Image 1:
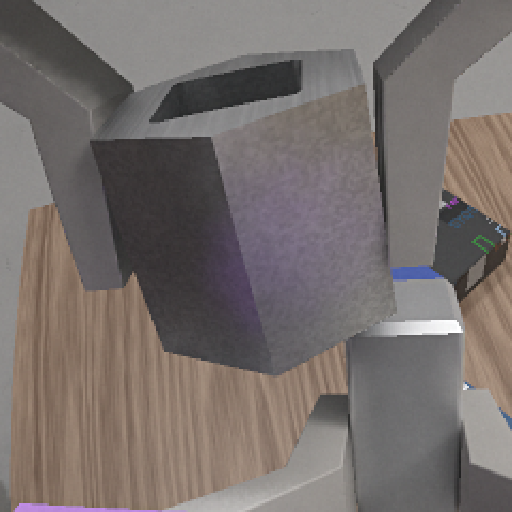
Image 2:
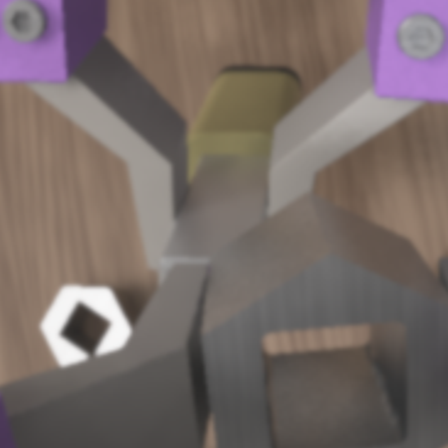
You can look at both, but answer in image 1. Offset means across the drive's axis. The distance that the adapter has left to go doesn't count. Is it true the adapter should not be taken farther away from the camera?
No

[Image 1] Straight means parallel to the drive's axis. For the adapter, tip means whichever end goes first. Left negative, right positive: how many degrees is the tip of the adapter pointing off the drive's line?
6°

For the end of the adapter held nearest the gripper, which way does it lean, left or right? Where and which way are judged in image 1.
left

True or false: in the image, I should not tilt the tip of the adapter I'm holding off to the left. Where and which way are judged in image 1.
False

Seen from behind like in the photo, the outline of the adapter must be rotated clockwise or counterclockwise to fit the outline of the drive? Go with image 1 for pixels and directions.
clockwise

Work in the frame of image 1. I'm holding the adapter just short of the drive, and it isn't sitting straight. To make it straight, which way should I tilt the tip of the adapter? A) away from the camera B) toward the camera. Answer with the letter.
B

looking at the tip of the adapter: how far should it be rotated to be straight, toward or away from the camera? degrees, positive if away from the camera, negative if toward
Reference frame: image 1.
-8°

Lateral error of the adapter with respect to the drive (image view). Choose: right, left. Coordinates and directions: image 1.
Left
